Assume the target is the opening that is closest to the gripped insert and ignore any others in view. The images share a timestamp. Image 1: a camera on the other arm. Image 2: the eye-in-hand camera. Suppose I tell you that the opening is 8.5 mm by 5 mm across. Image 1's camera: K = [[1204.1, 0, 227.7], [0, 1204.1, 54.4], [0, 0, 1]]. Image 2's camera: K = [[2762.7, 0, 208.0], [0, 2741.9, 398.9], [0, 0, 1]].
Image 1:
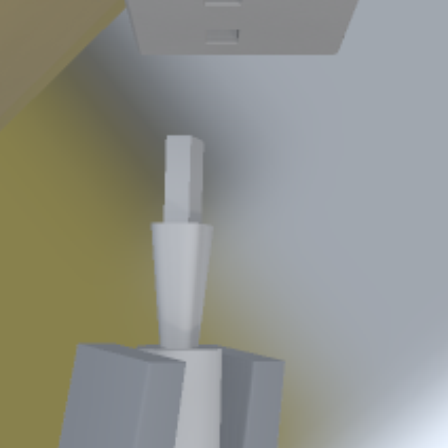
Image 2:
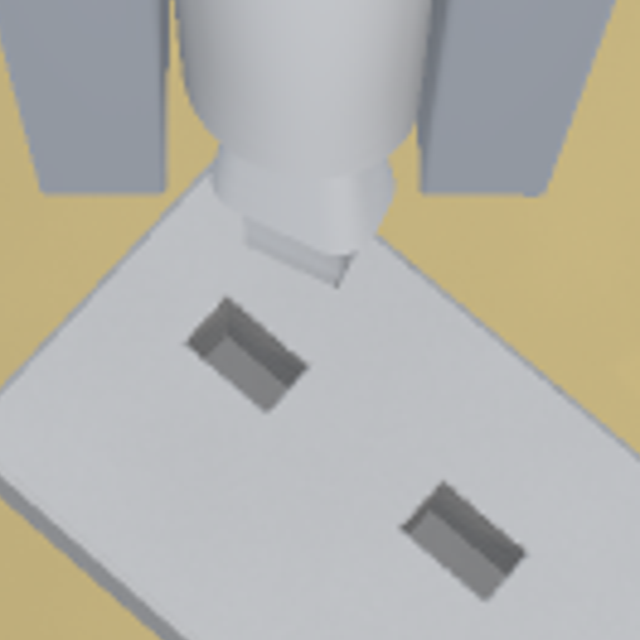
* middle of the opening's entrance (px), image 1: (222, 36)
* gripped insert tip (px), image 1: (185, 138)
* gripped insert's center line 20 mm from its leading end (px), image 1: (181, 267)
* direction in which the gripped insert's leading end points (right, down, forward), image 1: [0.02, -0.98, 0.18]
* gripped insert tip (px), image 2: (303, 245)
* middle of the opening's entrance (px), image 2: (246, 353)
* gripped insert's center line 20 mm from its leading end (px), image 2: (302, 146)
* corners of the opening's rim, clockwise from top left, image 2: (226, 295), (308, 365), (266, 411), (184, 341)
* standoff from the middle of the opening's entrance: 17 mm
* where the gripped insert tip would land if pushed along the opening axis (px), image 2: (298, 301)
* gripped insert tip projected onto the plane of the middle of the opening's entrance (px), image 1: (185, 36)
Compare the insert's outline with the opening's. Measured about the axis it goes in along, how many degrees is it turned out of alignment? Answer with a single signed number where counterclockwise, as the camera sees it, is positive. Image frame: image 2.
+14.4 degrees
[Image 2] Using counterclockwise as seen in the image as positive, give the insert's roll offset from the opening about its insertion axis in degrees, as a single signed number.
14.4
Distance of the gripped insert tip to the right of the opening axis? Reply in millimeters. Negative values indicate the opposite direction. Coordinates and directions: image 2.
4
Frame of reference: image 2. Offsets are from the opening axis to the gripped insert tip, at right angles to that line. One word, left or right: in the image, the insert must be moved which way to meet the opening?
left
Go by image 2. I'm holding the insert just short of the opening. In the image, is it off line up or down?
up
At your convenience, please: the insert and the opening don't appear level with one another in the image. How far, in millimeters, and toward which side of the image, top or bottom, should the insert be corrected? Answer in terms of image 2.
Toward the bottom, 4 mm
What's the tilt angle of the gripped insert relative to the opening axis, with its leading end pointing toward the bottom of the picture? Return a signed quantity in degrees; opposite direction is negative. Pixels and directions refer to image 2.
3.6
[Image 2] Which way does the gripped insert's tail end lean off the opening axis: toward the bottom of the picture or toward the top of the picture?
up
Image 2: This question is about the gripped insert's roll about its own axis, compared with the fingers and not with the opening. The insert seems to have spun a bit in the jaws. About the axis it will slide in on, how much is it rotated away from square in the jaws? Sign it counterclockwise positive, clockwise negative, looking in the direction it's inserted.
-27.1°
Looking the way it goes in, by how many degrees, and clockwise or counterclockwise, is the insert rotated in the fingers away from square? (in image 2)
It's rotated 27.1° clockwise away from square.
